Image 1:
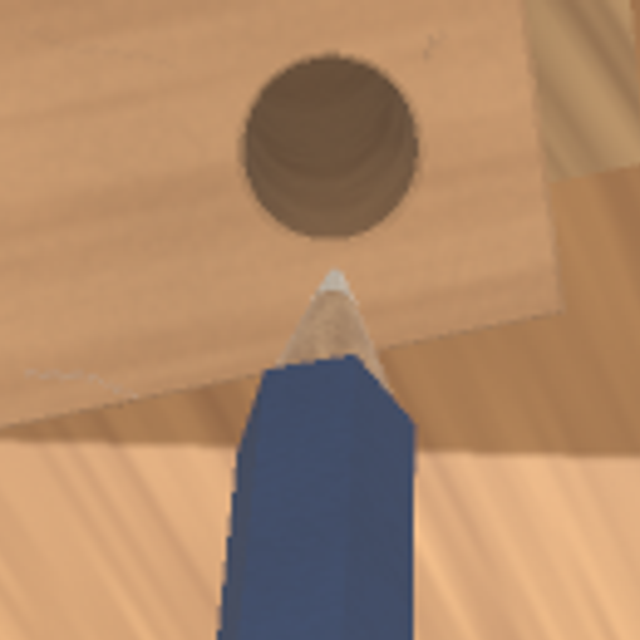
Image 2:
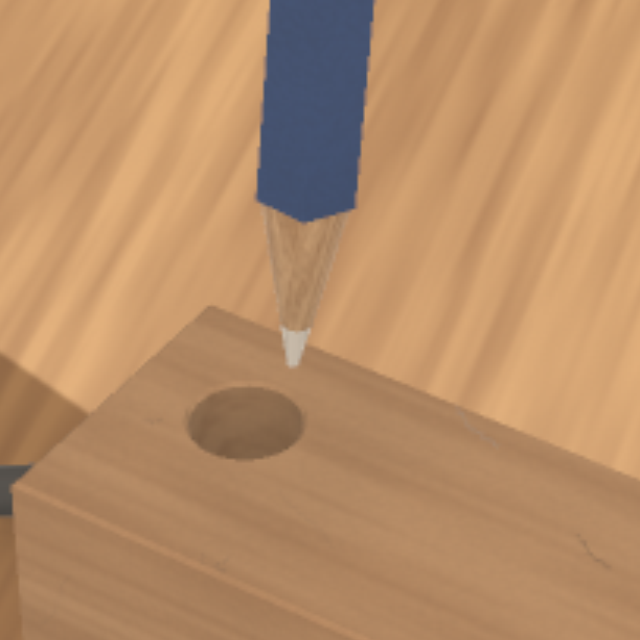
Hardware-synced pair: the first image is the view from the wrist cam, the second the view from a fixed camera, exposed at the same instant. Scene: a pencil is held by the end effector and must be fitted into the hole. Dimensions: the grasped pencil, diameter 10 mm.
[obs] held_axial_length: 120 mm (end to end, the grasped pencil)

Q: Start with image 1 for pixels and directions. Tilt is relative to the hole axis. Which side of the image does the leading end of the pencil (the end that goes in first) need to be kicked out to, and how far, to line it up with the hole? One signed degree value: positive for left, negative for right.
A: 6°

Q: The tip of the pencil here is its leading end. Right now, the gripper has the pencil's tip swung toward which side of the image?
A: Right

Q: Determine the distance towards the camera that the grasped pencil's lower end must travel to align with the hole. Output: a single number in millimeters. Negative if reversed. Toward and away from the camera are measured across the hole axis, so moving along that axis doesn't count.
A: 6.0

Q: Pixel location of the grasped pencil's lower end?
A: (335, 277)

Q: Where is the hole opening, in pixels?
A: (331, 153)

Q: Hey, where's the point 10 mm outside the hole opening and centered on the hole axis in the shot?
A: (343, 219)

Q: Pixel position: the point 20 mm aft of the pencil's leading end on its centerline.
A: (326, 427)

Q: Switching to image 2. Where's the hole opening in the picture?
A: (245, 419)

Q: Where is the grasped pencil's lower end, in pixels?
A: (292, 363)

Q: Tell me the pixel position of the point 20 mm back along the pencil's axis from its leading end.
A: (306, 197)

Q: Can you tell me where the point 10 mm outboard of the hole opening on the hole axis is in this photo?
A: (243, 334)

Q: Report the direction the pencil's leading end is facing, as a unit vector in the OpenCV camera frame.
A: [-0.06, 0.76, 0.65]

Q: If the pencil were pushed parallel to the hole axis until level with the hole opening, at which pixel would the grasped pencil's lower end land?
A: (293, 388)

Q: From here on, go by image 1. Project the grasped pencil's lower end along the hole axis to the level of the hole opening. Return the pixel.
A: (331, 257)

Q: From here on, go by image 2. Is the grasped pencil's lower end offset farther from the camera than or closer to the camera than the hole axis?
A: farther

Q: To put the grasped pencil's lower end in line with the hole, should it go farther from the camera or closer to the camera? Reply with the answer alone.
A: closer
